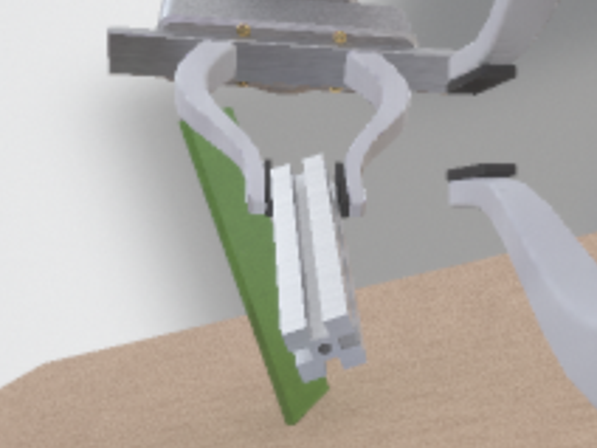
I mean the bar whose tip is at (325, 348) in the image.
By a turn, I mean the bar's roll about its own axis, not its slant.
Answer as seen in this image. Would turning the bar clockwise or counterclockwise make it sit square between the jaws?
clockwise
